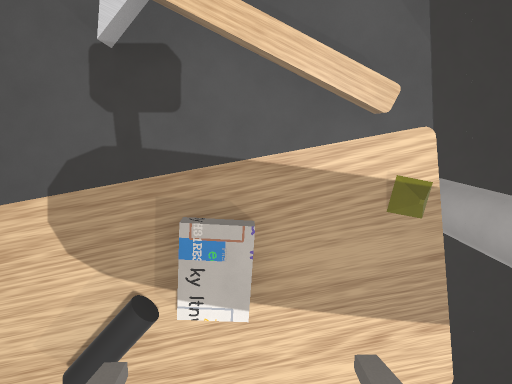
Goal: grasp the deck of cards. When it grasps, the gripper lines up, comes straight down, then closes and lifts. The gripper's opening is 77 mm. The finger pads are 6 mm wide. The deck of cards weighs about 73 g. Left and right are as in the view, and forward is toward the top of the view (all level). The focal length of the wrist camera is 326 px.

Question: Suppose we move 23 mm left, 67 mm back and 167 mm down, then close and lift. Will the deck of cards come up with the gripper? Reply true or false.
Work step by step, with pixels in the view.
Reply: Open fingertips: (172, 299) and (260, 297)
Their height above the table: 9 mm
Way in: clear.
The fingers overlap it by 8 mm from their tips.
Width at the pads: 61 mm
Once gripped, the pads press on it head-on.
Weight: about 73 g
Center of mass: (215, 269), 27 mm horizontally from the middle of where it's gripped
The pads can hold that.
Answer: true
